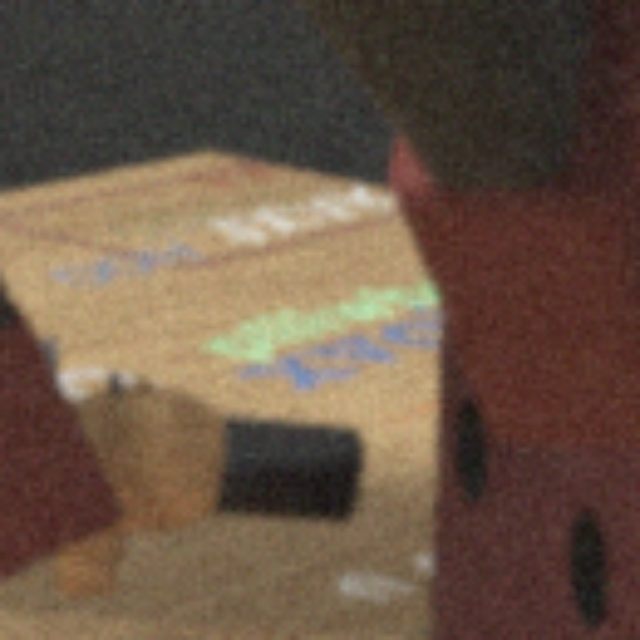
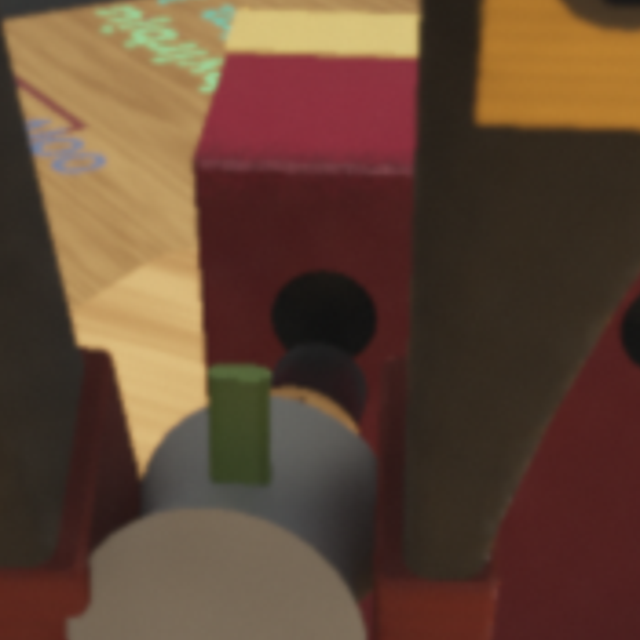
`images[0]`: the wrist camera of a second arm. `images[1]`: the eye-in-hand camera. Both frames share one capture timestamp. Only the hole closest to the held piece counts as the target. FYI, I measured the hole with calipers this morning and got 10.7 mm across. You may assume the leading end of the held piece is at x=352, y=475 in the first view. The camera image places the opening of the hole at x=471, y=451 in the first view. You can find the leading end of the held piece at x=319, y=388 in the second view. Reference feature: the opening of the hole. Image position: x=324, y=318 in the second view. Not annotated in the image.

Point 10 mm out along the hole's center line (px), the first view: x=368, y=459
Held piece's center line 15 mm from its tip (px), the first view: x=190, y=461
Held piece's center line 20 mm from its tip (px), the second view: x=284, y=474
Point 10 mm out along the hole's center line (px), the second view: x=318, y=367
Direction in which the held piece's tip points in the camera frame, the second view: [0.10, -0.48, 0.87]
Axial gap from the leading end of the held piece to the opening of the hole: 12 mm
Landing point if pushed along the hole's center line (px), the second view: x=325, y=332
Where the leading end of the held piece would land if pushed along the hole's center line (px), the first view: x=471, y=466
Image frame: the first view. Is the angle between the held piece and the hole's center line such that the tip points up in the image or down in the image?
Down
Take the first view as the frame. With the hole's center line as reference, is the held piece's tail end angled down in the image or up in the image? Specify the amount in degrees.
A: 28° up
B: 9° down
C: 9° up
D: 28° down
C
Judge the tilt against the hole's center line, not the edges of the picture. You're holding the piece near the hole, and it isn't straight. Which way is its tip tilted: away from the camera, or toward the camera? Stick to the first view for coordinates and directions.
toward
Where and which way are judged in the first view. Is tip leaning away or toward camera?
toward
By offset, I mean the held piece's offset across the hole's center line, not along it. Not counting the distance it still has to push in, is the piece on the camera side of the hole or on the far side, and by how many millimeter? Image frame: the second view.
On the far side, 1 mm.
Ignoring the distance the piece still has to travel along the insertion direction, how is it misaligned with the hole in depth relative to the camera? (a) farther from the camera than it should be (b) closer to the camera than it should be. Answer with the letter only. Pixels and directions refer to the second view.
a
